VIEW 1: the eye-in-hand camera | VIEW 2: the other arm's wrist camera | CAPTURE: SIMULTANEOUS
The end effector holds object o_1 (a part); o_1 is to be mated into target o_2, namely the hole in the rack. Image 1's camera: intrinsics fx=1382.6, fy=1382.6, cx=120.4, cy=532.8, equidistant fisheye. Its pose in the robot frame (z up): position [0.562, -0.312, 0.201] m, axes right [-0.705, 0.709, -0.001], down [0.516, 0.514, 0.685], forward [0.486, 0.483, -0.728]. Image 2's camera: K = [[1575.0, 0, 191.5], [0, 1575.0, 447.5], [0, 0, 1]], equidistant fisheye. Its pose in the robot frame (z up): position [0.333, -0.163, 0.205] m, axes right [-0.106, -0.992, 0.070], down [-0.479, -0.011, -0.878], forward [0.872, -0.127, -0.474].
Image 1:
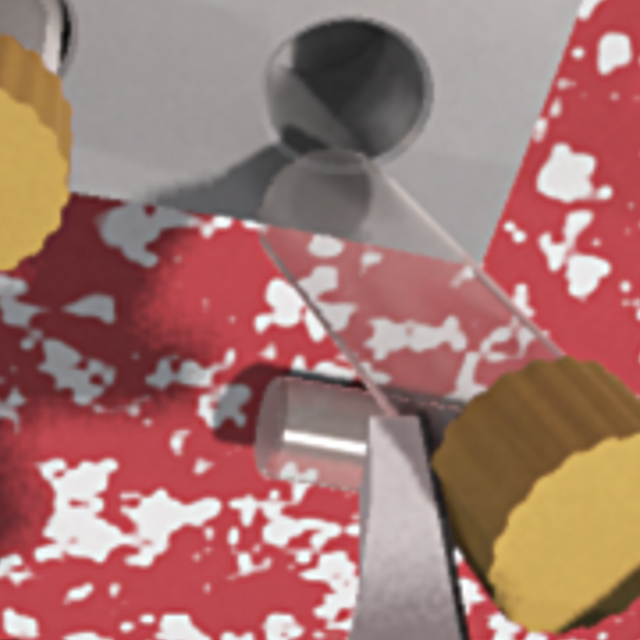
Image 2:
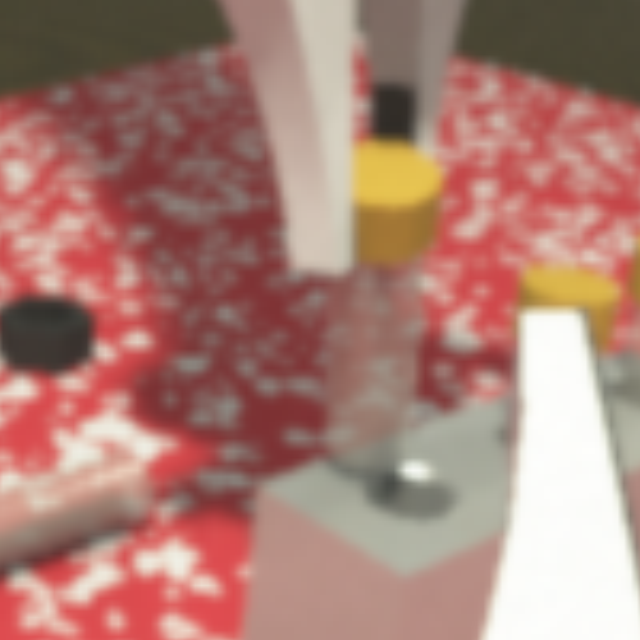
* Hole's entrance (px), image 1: [346, 97]
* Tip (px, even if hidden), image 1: [321, 210]
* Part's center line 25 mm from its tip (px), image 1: [409, 309]
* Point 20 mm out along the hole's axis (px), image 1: [372, 178]
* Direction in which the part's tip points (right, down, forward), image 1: [-0.25, -0.60, 0.76]
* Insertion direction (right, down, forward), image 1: [0.00, -0.69, 0.73]
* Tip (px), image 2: [366, 446]
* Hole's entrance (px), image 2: [410, 492]
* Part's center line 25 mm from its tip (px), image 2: [372, 349]
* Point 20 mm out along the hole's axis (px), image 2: [425, 402]
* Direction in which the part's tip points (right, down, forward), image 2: [0.03, 0.73, 0.68]
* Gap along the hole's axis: 4.5 mm
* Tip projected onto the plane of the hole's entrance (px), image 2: [363, 465]
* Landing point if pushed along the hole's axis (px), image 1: [317, 191]
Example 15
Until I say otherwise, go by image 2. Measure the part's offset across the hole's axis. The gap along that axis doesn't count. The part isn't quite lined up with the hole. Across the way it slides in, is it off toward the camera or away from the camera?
away
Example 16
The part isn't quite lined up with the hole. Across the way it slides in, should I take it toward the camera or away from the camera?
toward
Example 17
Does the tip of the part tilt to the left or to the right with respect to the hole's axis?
Right
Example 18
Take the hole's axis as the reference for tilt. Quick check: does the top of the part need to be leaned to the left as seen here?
No.
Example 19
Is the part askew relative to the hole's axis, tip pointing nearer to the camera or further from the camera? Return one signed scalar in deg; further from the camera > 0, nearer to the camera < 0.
+15
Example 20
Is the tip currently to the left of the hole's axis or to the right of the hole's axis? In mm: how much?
Left, 10.1 mm
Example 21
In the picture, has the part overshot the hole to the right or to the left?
It has overshot to the left.
